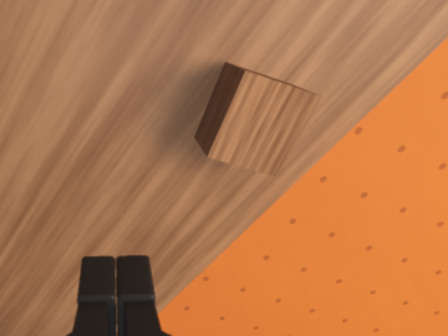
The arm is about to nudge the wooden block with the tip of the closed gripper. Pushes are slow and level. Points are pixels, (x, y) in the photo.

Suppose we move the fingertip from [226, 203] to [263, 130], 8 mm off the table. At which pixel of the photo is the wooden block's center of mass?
[251, 119]

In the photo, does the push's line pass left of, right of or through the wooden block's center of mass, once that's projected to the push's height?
Right of it

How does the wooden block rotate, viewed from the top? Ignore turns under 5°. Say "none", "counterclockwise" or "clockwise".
counterclockwise
